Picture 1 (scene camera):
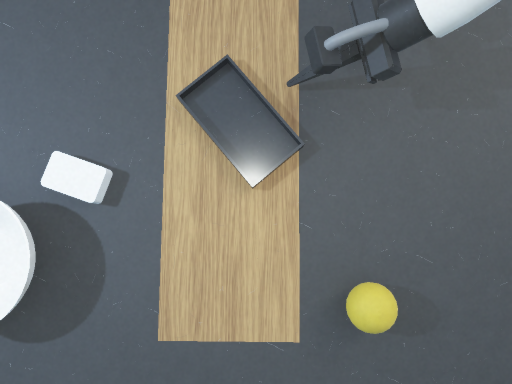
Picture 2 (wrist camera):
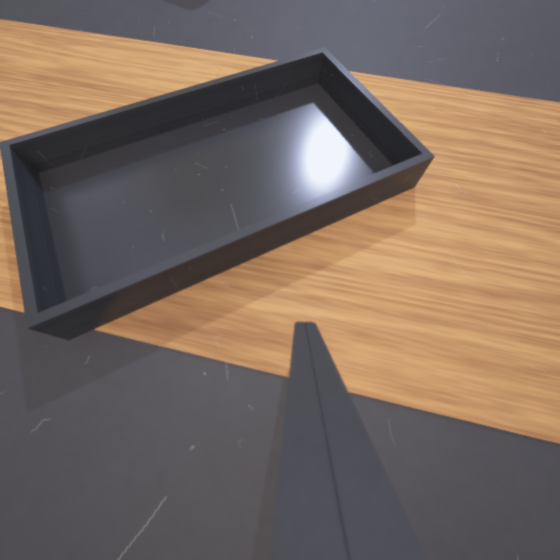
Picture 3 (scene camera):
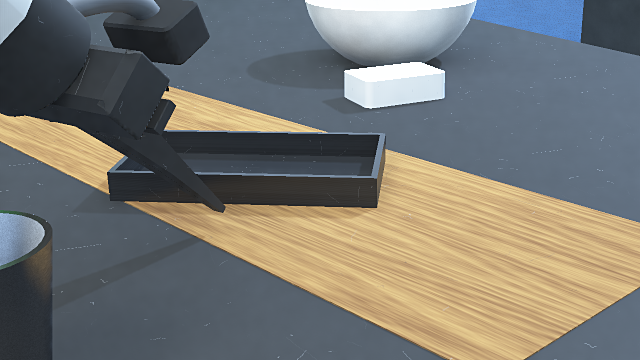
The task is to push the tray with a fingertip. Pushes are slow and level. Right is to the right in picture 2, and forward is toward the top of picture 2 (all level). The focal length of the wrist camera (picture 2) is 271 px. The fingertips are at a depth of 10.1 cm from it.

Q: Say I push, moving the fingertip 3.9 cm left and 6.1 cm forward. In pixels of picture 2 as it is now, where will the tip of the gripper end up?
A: [215, 195]

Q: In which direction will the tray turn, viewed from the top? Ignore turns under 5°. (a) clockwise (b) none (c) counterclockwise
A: a

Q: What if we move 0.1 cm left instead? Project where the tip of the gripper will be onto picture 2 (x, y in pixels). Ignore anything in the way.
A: [302, 325]

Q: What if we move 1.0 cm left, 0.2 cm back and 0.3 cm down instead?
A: [278, 331]

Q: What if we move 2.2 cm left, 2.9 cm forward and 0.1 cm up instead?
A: [248, 255]
